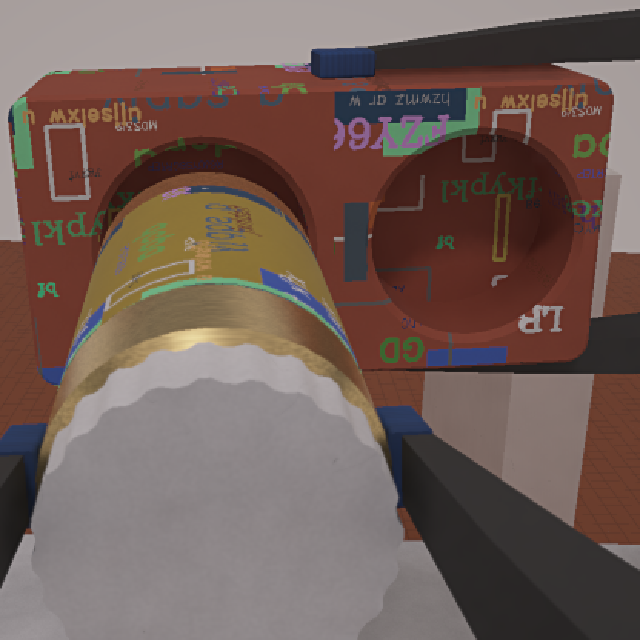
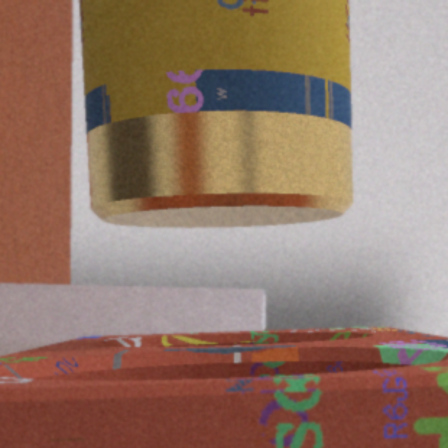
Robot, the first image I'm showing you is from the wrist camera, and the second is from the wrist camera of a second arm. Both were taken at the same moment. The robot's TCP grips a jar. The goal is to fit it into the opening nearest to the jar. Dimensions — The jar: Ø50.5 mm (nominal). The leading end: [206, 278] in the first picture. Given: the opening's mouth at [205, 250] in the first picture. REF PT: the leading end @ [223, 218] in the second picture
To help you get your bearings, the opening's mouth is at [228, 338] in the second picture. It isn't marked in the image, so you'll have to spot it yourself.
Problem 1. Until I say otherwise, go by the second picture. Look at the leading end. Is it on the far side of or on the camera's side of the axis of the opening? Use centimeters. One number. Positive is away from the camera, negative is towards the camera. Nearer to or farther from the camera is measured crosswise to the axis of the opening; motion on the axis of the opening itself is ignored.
0.00
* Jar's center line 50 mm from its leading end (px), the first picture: [210, 359]
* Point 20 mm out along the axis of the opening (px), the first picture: [206, 274]
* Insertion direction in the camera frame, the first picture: [-0.07, -0.39, 0.92]
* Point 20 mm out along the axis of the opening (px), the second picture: [224, 235]
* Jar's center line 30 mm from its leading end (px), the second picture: [217, 58]
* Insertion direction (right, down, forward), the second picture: [0.03, 0.99, 0.12]
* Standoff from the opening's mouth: 2.34 cm
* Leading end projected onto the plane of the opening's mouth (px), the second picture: [228, 338]
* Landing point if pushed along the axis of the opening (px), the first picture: [205, 250]
